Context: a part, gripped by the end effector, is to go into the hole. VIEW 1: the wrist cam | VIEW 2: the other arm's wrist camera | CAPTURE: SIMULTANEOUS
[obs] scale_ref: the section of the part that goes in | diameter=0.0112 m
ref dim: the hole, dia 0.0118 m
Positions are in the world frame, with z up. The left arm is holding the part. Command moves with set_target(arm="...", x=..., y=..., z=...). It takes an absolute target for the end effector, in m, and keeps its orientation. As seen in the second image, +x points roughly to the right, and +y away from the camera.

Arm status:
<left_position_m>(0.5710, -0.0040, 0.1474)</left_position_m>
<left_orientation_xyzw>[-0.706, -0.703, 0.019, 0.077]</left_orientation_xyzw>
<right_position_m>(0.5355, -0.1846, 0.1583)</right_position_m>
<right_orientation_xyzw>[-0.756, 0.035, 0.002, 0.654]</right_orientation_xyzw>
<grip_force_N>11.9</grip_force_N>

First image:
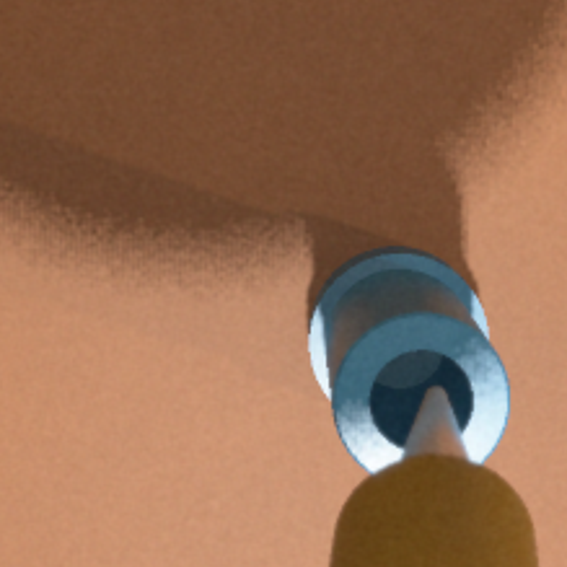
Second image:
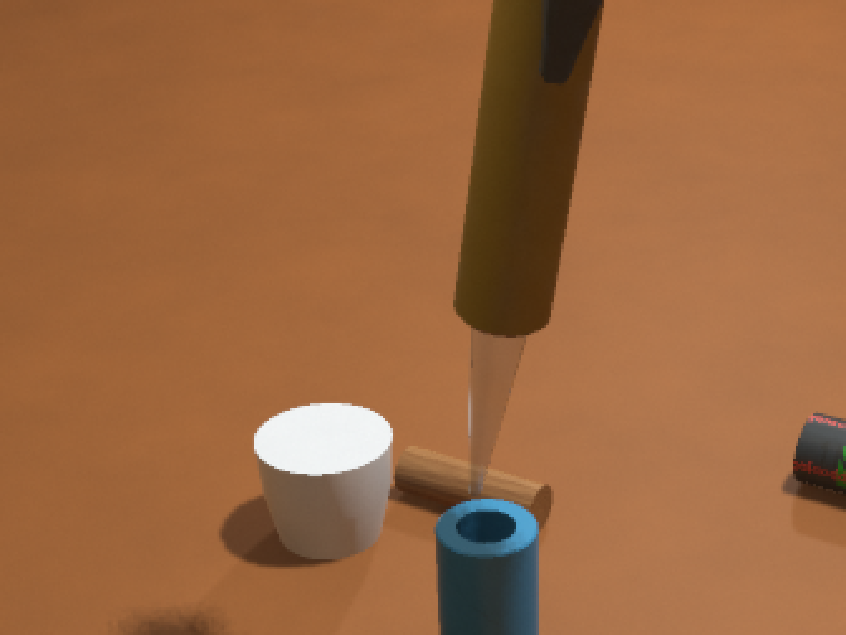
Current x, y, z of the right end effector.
(0.5355, -0.1846, 0.1583)

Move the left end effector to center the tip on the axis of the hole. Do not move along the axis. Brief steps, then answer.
Now at (0.5710, -0.0040, 0.1474)
Move by (0.0020, -0.0010, 0.0000)
x: 0.5710 + 0.0020 = 0.5730
y: -0.0040 - 0.0010 = -0.0050
z: 0.1474 + 0.0000 = 0.1474
So: set_target(arm="left", x=0.5730, y=-0.0050, z=0.1474)
